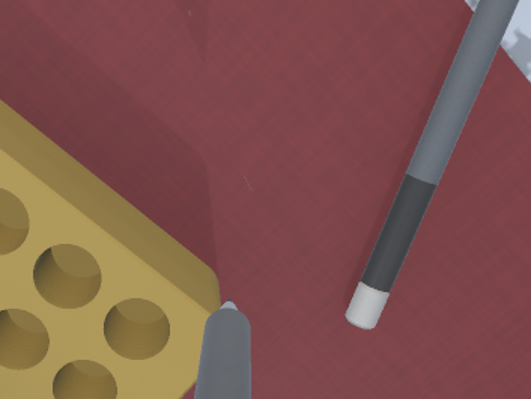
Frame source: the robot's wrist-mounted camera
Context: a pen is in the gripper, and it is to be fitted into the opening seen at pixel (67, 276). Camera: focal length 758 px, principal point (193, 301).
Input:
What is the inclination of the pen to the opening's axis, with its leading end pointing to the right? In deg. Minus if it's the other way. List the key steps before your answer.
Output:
Leading end at (229, 300)
30 mm back along its center line: (225, 351)
If it were straight, that would be at (236, 352)
The difference has a component of 10.1 px to the left
At about 5.02 px/mm, that's 10.1 / 5.02 = 2.0 mm
Its tail end leans asin(2.0 / 30) = 4° that way, so its leading end points to the right
Answer: 4
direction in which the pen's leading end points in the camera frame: [0.07, -0.34, 0.94]
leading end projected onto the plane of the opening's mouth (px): (226, 280)
